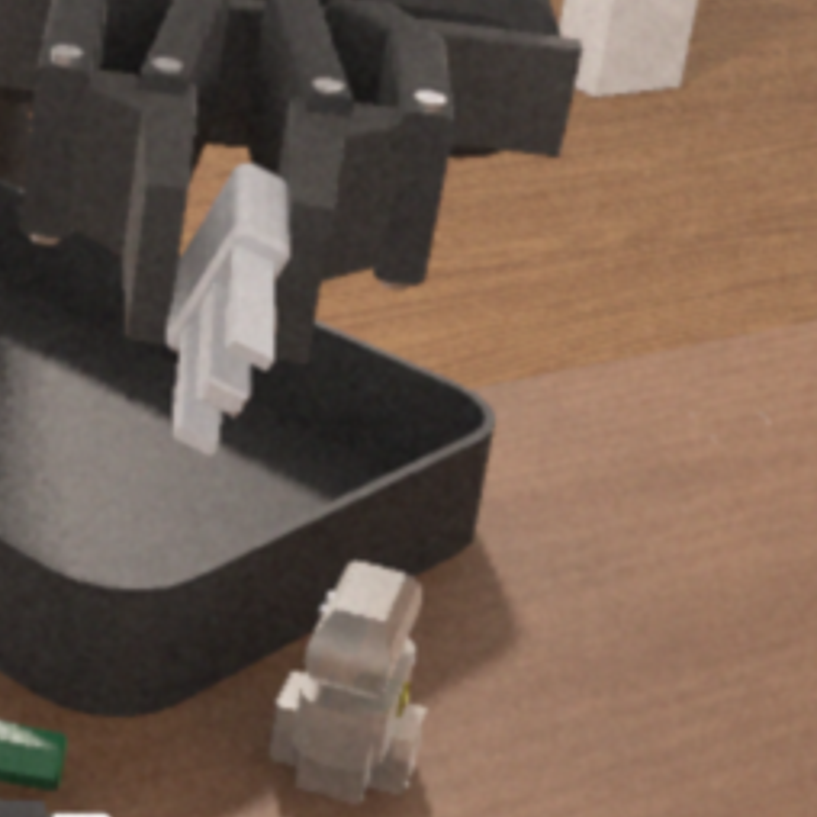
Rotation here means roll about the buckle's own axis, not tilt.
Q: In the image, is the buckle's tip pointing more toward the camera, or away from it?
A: toward
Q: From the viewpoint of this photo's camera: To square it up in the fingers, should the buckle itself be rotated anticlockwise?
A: yes
